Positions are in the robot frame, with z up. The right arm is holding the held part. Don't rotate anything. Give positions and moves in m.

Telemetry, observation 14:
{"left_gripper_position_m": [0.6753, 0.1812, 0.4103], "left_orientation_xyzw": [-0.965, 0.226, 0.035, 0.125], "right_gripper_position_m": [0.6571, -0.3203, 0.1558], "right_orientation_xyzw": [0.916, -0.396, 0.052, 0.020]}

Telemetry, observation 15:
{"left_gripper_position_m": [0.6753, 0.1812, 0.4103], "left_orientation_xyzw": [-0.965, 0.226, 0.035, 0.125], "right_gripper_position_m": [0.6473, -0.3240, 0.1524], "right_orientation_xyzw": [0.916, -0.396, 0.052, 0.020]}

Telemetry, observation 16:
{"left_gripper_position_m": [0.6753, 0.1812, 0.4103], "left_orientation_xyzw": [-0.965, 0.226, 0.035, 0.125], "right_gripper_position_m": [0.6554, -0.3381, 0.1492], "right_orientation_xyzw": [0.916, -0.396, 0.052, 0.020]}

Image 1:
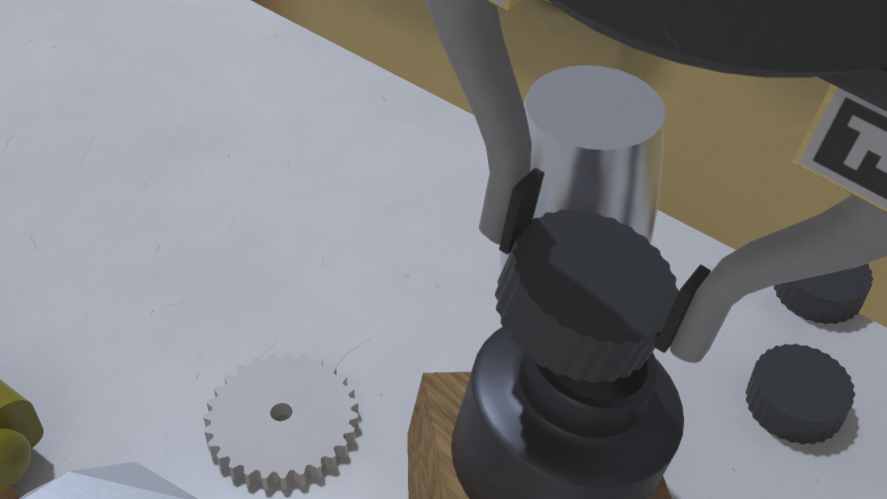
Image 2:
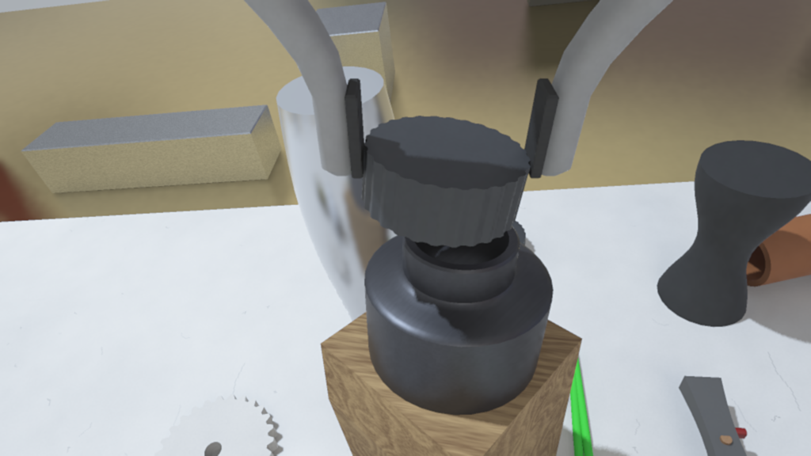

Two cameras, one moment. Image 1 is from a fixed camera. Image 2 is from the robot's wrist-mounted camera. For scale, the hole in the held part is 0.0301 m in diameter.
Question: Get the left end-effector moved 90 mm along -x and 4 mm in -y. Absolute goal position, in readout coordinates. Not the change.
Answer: [0.5853, 0.1772, 0.4103]
